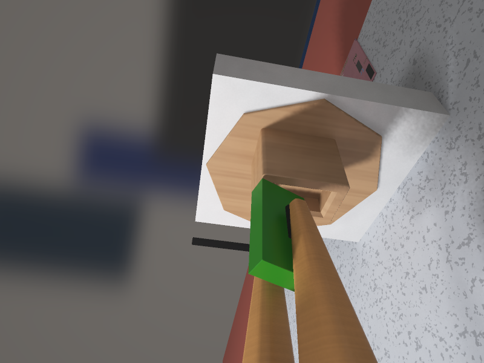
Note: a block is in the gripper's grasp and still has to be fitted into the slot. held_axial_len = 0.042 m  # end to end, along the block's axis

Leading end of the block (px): [277, 194]
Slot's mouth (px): [298, 201]
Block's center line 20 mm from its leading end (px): [279, 228]
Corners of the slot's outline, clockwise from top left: [274, 186], [332, 194], [321, 215], [266, 207]
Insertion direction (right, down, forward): [0.02, -0.70, 0.72]
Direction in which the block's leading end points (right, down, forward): [0.05, -0.62, 0.79]
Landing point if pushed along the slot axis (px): [277, 187]
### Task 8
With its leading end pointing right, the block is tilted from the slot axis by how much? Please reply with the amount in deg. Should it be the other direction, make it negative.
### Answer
0.5
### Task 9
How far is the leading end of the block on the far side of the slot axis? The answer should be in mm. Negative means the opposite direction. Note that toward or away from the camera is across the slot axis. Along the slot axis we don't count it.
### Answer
-10.0
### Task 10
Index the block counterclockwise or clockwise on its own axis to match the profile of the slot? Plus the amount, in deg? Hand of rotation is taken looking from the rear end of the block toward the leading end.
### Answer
19.0 degrees counterclockwise
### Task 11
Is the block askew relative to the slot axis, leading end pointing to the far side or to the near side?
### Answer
Far side
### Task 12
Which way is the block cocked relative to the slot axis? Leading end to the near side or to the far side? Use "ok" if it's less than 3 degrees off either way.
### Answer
Far side
